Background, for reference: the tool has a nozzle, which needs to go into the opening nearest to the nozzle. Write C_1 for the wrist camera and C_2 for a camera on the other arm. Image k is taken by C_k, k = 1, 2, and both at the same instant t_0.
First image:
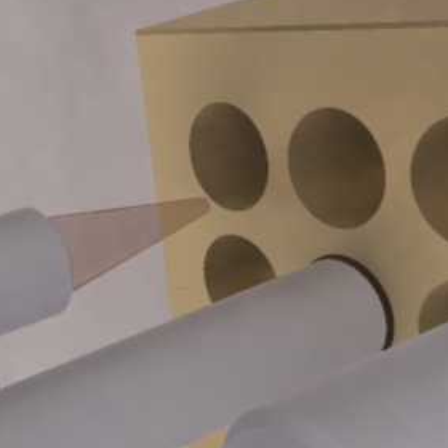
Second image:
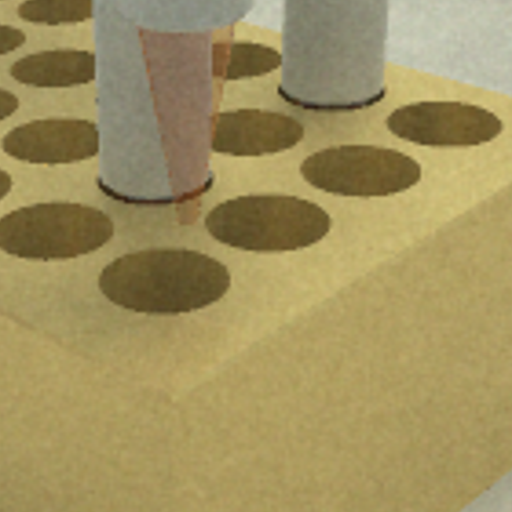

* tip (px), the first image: (204, 205)
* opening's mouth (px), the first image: (227, 157)
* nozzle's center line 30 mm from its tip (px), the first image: (29, 265)
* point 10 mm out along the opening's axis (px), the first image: (172, 176)
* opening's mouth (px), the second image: (164, 279)
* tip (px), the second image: (187, 221)
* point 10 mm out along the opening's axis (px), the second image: (162, 208)
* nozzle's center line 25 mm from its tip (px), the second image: (186, 31)
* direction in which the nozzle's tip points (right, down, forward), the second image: [0.07, 0.85, 0.52]
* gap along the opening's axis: 5.7 mm
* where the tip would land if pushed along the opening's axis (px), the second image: (188, 261)
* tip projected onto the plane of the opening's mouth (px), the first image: (235, 194)
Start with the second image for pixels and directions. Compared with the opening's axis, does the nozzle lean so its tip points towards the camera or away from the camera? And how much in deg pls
away, 1 degree
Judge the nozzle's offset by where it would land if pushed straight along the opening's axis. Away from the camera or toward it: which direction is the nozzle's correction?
Toward the camera.
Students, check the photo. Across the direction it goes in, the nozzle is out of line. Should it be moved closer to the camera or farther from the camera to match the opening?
Closer
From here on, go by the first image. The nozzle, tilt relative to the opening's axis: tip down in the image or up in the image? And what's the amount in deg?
down, 1 degree
